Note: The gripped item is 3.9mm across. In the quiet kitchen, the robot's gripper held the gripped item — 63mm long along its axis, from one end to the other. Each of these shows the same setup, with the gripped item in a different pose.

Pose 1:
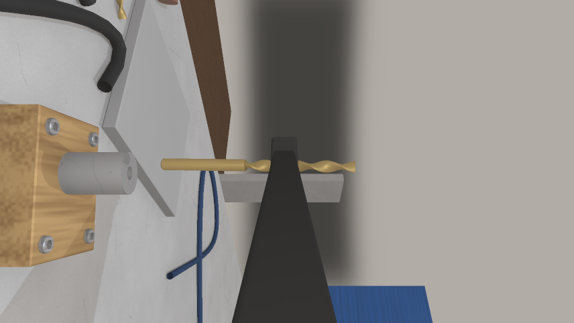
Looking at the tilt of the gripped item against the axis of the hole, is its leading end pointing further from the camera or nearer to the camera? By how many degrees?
6.8° further

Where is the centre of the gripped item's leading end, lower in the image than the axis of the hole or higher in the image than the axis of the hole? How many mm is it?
3.0 mm higher
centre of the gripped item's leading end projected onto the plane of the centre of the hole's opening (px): (132, 164)
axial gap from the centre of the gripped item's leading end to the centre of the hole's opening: 9.8 mm

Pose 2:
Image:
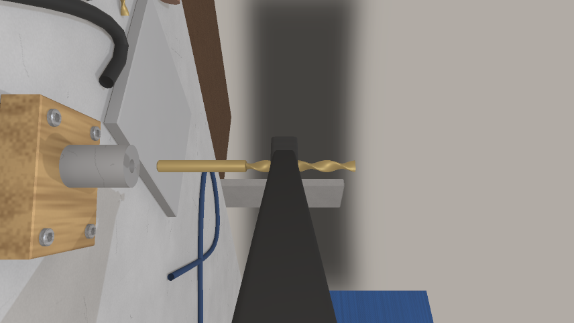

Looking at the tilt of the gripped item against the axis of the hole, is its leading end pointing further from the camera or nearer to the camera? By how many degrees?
0.0°

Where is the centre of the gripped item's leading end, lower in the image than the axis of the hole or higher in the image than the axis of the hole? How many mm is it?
0.0 mm
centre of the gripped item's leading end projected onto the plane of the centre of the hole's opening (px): (131, 166)
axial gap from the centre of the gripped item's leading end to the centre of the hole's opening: 8.3 mm

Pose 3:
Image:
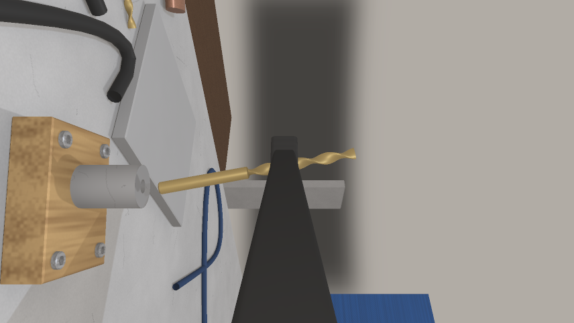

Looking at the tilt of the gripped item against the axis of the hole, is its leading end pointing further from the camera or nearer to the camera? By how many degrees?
2.5° nearer

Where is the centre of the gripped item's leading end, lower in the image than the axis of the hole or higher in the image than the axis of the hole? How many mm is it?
0.6 mm lower
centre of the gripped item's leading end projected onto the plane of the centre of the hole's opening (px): (141, 188)
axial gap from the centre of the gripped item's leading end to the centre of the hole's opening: 5.7 mm

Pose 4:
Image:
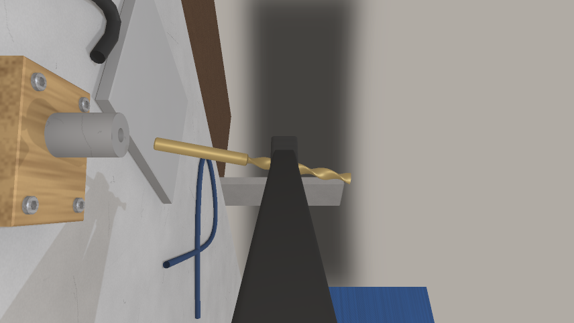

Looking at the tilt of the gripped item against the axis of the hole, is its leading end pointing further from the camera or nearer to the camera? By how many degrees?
11.2° nearer

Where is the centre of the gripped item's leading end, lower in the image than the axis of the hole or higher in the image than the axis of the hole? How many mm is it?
2.5 mm lower
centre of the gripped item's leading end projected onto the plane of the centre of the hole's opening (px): (116, 143)
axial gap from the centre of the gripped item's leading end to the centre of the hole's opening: 11.4 mm

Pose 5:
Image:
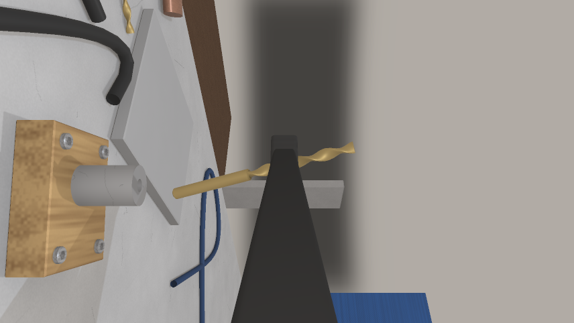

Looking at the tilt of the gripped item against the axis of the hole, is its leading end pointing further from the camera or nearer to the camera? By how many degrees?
16.2° further

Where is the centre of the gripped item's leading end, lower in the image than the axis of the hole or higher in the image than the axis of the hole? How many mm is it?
2.8 mm lower
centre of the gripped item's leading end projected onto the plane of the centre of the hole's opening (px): (143, 193)
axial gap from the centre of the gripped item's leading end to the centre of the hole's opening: 10.8 mm
